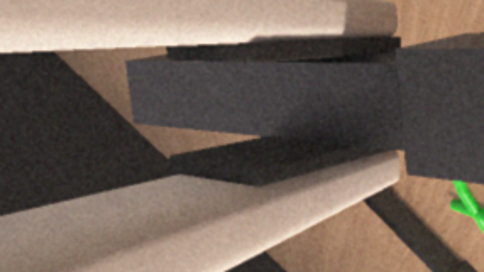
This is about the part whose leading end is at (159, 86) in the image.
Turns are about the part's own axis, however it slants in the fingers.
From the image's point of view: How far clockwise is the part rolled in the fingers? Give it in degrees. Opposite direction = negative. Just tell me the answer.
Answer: -6
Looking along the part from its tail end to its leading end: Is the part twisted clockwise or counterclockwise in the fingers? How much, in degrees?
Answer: counterclockwise, 6 deg
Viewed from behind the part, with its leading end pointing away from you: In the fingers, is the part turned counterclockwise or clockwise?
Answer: counterclockwise
